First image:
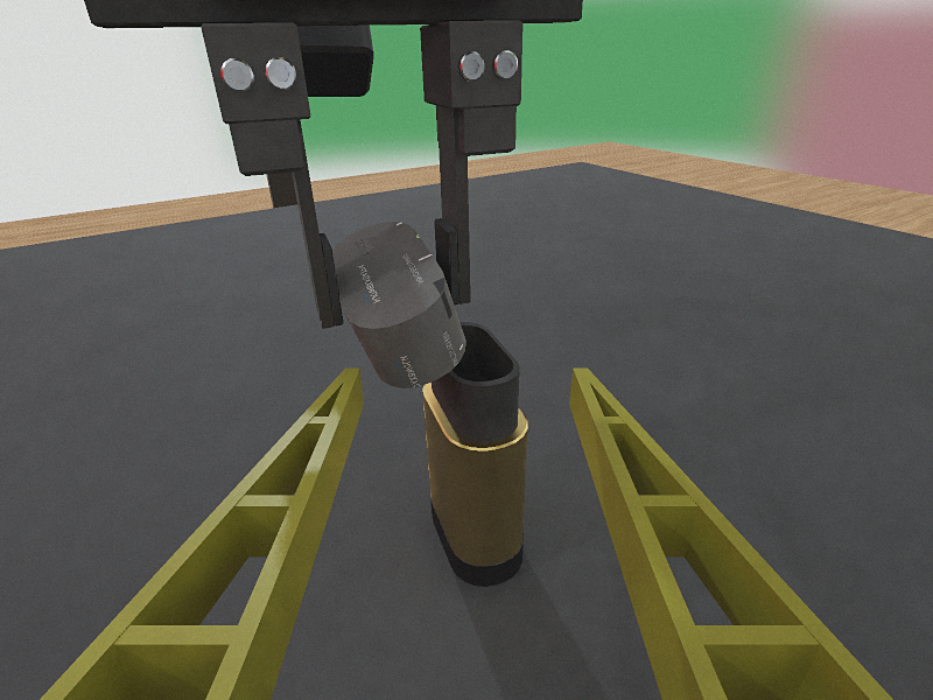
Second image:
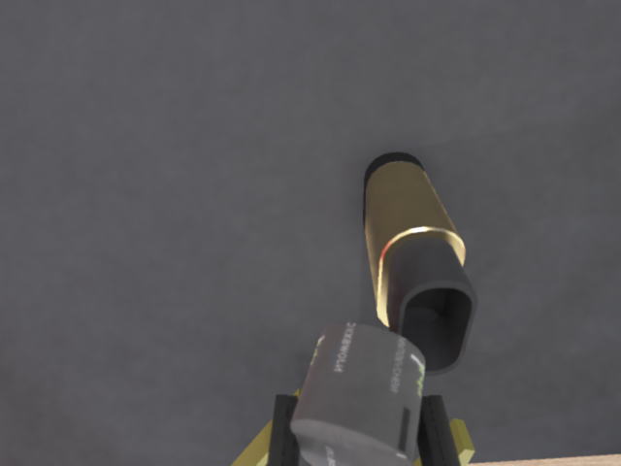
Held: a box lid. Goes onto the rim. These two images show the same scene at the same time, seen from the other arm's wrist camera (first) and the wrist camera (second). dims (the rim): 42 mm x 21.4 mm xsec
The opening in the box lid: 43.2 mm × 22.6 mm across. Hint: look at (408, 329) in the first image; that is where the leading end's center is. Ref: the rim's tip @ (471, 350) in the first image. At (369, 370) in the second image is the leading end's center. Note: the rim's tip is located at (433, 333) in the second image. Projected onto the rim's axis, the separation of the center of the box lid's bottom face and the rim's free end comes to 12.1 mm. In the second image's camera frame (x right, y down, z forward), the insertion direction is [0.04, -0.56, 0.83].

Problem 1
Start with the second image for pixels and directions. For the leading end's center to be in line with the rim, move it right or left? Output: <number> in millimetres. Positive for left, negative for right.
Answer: -19.8
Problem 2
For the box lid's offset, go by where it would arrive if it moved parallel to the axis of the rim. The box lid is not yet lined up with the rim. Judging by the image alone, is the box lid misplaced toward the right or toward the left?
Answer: Toward the left
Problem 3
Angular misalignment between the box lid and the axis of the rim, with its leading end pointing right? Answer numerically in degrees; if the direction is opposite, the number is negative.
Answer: 19
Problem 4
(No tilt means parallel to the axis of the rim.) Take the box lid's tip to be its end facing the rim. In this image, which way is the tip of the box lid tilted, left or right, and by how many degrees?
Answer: Right, 19 degrees
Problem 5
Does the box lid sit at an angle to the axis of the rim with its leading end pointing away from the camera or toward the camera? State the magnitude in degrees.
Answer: Toward, 8 degrees
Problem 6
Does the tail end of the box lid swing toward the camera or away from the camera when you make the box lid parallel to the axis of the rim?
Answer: Toward
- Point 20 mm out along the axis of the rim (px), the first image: (470, 293)
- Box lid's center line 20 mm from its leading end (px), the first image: (385, 277)
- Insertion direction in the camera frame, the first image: [0.02, 0.87, 0.50]
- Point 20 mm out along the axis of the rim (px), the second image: (452, 395)
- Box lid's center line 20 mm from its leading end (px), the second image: (352, 448)
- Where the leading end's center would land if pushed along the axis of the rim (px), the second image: (366, 335)
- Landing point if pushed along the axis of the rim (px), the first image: (411, 364)
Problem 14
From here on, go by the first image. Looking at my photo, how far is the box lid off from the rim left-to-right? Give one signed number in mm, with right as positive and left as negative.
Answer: -19.0 mm
